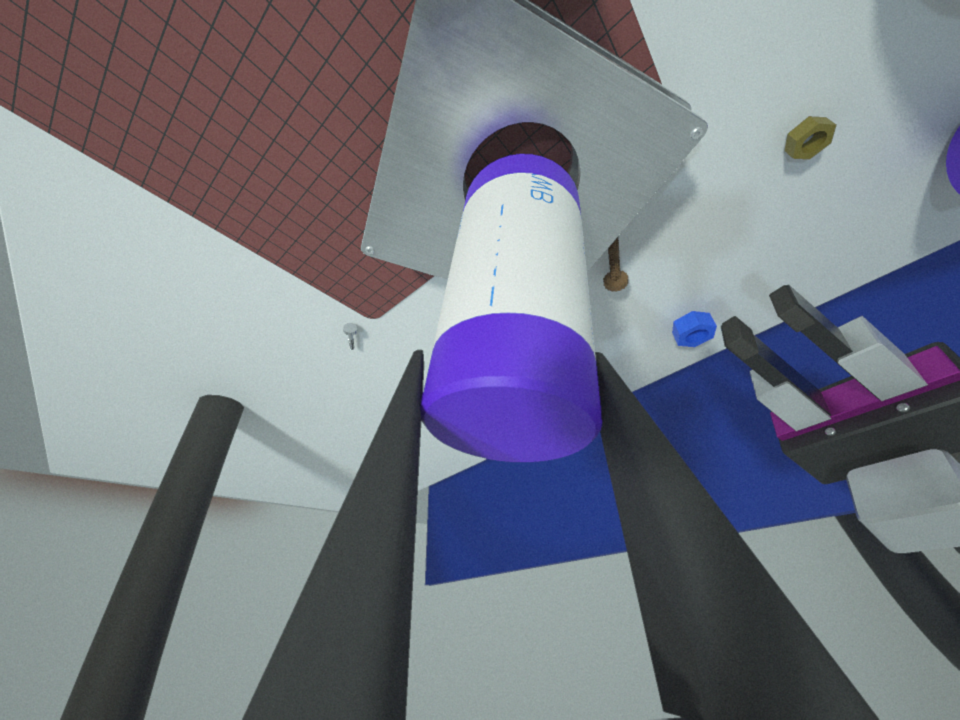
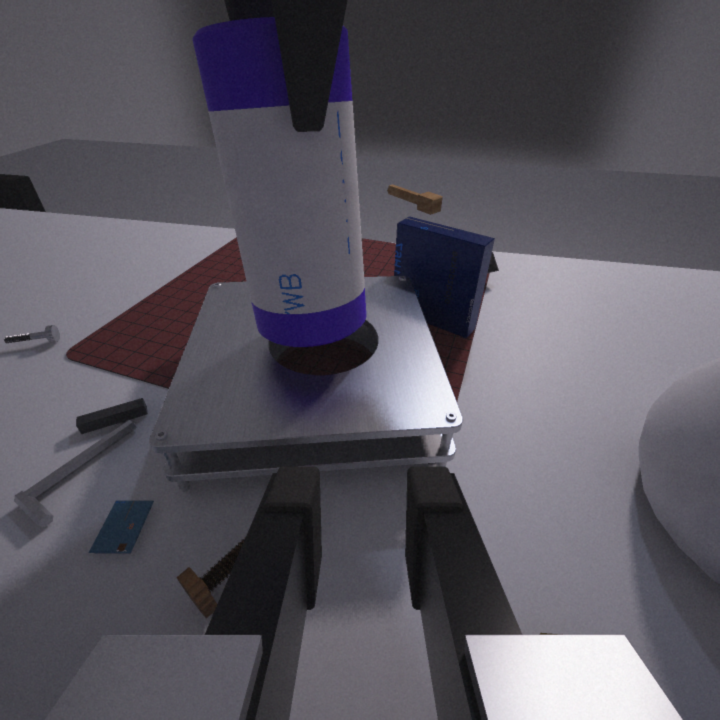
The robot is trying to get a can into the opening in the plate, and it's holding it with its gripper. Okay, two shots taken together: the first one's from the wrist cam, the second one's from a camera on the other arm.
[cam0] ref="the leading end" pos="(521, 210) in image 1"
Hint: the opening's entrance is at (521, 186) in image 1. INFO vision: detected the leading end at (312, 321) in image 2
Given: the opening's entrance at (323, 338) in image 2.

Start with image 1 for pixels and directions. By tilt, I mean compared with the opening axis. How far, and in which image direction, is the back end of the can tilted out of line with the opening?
8° to the left
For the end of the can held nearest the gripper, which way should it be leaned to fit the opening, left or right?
right
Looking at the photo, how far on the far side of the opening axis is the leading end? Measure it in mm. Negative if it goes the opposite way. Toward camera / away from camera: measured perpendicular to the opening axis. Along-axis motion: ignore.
+5.2
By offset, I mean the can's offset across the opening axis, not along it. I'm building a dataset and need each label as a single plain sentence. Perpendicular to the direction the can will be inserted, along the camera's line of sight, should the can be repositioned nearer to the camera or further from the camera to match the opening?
It should be repositioned nearer to the camera.
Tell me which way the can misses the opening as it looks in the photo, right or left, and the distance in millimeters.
Left, 2.3 millimeters
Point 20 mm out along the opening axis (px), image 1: (525, 207)
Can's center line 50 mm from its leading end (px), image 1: (517, 273)
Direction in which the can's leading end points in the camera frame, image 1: [0.10, -0.81, 0.58]
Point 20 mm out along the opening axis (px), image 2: (322, 309)
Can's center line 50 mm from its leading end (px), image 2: (299, 230)
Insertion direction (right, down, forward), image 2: [-0.01, 0.78, 0.62]
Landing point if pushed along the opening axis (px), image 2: (314, 340)
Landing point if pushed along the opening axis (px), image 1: (518, 196)
